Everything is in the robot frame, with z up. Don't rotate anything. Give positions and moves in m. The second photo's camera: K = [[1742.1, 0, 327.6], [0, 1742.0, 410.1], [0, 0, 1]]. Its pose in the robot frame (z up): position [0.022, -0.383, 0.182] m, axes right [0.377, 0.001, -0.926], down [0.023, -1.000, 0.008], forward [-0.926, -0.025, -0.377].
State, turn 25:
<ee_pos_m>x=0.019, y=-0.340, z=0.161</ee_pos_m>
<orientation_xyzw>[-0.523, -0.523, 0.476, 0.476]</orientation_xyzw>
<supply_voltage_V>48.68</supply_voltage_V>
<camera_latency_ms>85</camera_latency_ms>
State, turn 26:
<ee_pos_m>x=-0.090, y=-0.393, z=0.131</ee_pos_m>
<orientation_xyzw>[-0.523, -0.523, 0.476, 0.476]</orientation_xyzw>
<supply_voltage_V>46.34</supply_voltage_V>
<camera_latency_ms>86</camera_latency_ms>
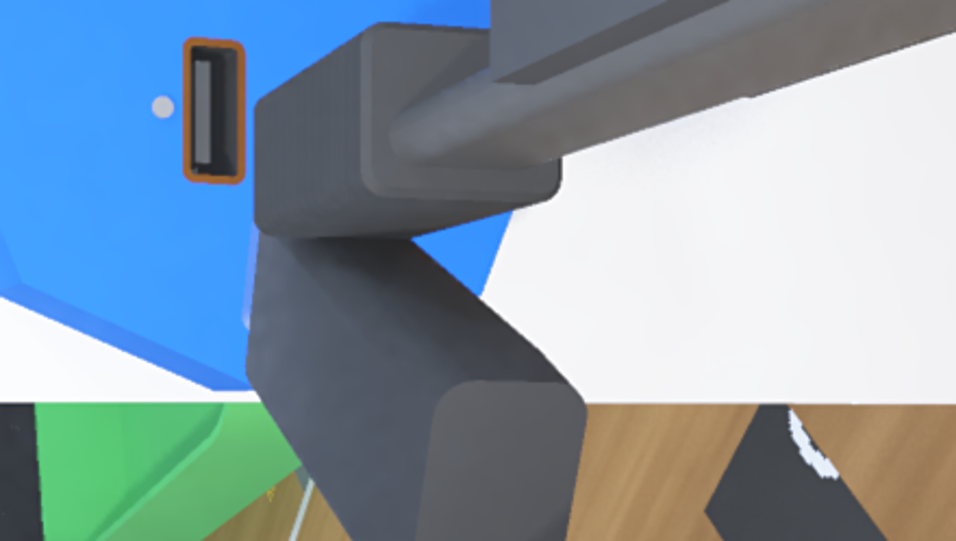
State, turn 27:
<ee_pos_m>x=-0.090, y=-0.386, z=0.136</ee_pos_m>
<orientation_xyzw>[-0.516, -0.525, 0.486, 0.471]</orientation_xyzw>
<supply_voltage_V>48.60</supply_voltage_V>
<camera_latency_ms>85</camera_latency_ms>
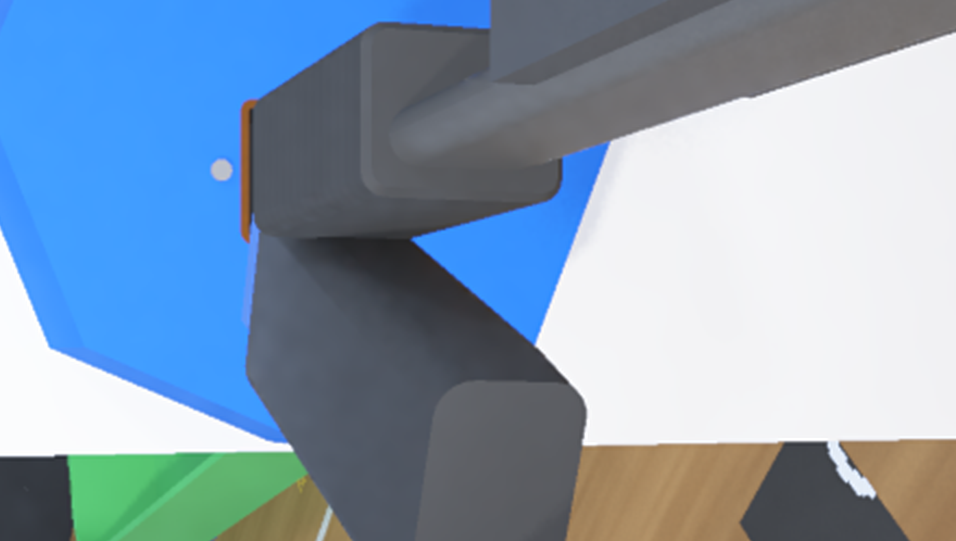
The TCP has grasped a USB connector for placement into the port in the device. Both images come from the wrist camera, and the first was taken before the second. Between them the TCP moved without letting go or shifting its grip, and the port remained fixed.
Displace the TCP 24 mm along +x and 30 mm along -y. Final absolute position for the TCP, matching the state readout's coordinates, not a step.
x=-0.066, y=-0.416, z=0.136
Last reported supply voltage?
48.60 V
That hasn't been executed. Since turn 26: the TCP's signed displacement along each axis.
x=0.000, y=0.007, z=0.005
